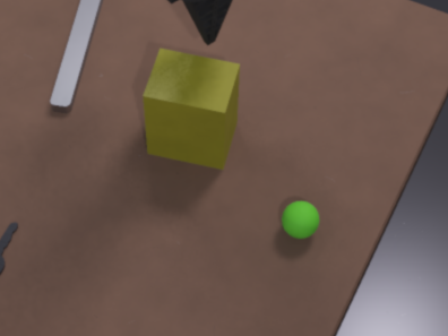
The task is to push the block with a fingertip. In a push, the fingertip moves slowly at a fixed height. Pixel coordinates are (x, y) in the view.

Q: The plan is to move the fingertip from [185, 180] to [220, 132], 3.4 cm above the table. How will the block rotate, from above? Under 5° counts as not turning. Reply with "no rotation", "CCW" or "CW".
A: CCW
